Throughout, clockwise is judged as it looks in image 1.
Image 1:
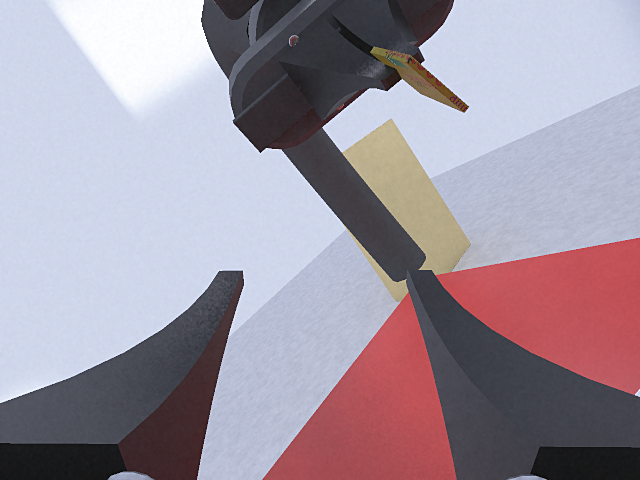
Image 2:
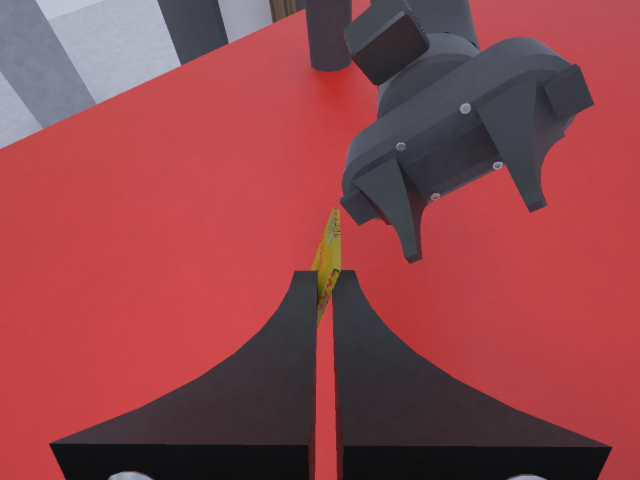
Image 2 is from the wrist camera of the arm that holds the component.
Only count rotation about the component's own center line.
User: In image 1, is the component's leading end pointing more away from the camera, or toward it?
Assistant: Toward
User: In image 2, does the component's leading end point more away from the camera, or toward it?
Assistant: Away
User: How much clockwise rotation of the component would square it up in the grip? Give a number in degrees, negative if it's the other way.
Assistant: 18
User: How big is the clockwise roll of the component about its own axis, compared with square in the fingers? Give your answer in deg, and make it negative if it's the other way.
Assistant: -18
